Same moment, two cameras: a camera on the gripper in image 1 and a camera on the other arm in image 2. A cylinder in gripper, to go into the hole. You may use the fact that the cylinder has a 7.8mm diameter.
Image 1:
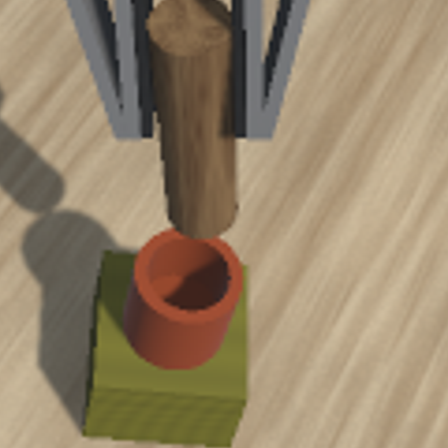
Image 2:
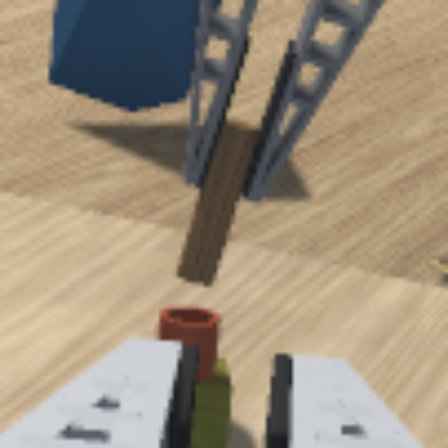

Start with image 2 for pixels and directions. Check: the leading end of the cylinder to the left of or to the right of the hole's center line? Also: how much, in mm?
0.3 mm right

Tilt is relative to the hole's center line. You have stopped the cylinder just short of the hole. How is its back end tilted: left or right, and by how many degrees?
Right, 11°

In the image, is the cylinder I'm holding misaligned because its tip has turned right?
No

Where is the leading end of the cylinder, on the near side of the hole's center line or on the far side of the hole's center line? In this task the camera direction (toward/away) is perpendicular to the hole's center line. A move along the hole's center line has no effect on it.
Near side

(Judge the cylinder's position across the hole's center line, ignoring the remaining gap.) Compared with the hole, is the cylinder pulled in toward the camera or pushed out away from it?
Pulled in
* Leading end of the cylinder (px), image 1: (202, 209)
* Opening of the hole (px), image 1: (189, 273)
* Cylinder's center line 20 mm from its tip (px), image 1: (195, 98)
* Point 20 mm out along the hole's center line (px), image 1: (219, 175)
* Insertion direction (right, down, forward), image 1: [-0.19, 0.59, 0.78]
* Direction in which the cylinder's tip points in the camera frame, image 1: [0.00, 0.60, 0.80]
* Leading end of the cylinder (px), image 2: (194, 278)
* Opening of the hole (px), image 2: (190, 315)
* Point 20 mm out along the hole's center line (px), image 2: (198, 218)
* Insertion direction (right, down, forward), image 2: [-0.06, 0.93, 0.37]
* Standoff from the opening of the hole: 8.6 mm
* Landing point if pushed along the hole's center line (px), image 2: (190, 320)
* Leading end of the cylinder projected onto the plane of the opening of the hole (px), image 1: (190, 249)
